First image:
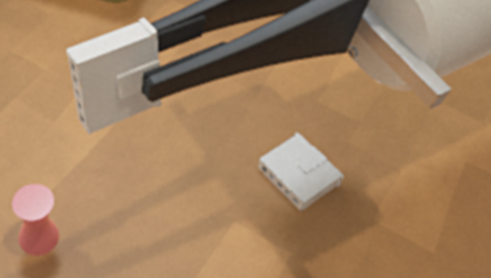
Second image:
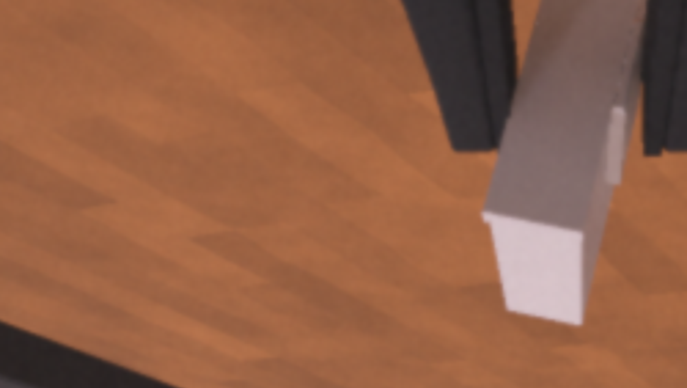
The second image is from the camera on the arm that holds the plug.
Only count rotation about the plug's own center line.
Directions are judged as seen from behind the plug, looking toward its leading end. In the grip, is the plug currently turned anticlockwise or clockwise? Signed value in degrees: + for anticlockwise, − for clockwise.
-13
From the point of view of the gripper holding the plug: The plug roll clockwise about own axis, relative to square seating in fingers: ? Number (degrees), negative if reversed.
13
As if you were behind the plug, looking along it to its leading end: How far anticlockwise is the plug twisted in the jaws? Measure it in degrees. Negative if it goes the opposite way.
-13
